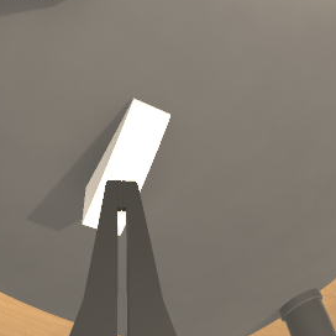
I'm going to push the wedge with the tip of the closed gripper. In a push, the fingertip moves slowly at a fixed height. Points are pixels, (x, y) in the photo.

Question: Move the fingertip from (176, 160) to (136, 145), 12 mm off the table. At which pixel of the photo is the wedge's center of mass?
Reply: (118, 177)

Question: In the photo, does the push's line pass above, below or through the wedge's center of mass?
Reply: Above it

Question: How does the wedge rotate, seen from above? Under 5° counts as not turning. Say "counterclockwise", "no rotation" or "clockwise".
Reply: counterclockwise
